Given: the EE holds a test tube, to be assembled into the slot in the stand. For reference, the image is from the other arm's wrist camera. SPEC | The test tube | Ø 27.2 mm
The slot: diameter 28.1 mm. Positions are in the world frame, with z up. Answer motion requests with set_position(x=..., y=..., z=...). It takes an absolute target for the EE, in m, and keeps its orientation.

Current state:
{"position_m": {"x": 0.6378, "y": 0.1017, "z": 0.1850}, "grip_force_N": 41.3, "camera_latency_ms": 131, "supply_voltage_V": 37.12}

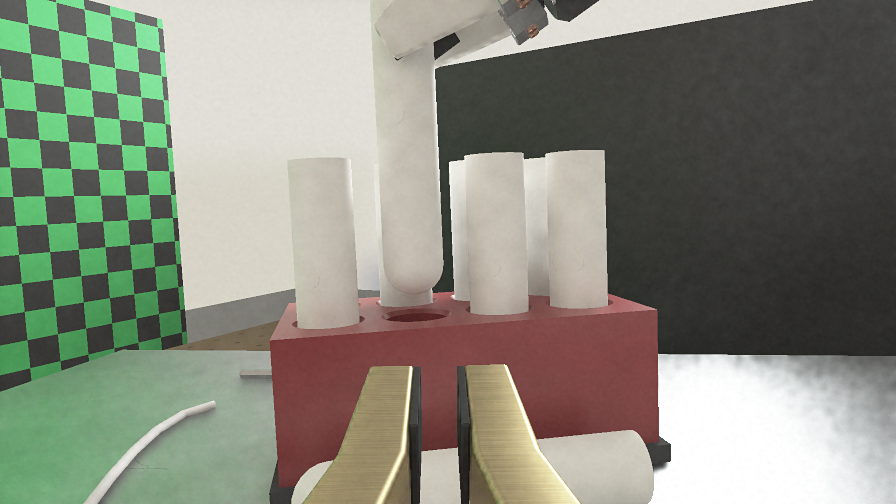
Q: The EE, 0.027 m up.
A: set_position(x=0.6378, y=0.1017, z=0.2120)
